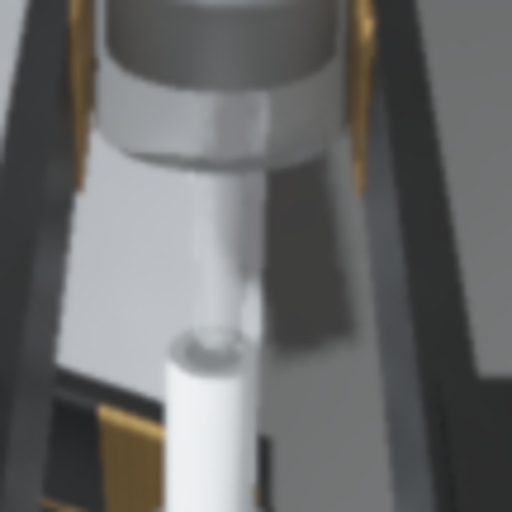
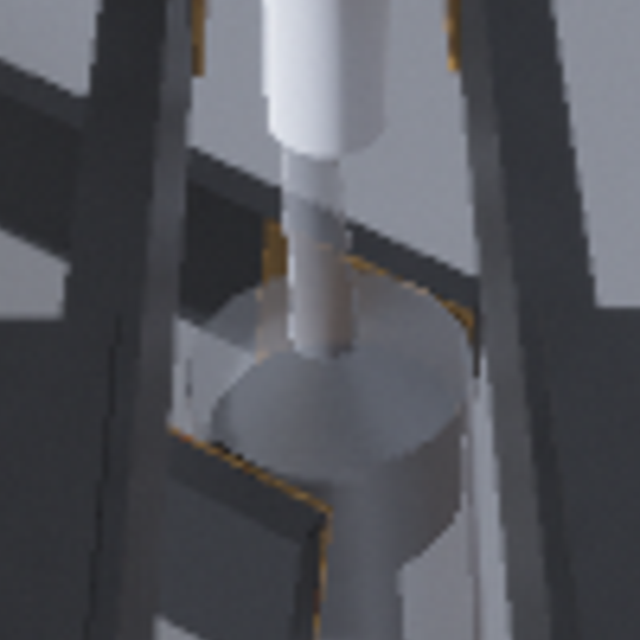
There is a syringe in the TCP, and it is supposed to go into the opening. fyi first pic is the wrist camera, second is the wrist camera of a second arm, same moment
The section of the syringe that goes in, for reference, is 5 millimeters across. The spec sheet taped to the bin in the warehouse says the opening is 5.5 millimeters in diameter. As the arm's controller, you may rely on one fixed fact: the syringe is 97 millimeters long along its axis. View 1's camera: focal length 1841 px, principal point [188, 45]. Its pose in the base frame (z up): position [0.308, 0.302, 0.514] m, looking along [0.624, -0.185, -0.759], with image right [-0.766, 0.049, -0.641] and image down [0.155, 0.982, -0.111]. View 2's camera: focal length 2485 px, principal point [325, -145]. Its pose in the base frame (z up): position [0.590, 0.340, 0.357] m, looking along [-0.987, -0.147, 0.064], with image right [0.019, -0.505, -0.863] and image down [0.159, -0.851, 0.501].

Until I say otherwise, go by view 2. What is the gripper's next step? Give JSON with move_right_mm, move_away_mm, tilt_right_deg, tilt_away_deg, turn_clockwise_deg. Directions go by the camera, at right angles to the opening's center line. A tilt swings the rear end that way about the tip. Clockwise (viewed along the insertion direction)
{"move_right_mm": 1.4, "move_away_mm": -1.5, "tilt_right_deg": -3, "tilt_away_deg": 2, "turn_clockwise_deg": 0}
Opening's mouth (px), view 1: [213, 352]
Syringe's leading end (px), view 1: [219, 338]
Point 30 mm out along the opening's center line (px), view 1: [217, 67]
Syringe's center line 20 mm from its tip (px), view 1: [220, 142]
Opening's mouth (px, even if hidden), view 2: [328, 116]
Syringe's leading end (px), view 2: [308, 135]
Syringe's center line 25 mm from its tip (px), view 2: [330, 389]
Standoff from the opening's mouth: 3.0 mm
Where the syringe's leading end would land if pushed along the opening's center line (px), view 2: [307, 103]
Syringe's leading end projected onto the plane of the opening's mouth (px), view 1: [219, 365]
